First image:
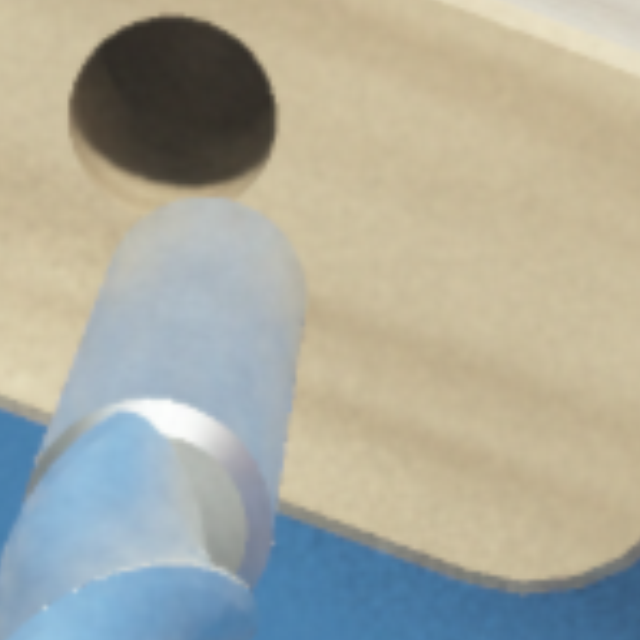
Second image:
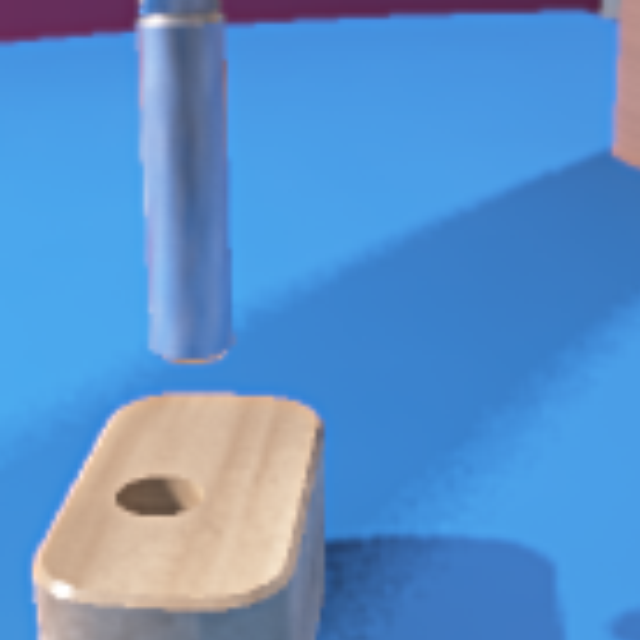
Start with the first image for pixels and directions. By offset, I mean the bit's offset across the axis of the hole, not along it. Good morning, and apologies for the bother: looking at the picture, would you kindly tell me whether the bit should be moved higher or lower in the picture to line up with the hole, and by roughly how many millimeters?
Higher, by 5.7 mm
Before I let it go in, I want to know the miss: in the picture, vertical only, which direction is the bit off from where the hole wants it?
Down
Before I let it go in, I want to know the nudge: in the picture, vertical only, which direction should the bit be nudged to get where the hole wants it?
Up
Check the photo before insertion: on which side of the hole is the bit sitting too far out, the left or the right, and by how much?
The right, 3.0 mm
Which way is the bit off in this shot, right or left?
It's off to the right.
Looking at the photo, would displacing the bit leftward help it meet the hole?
Yes
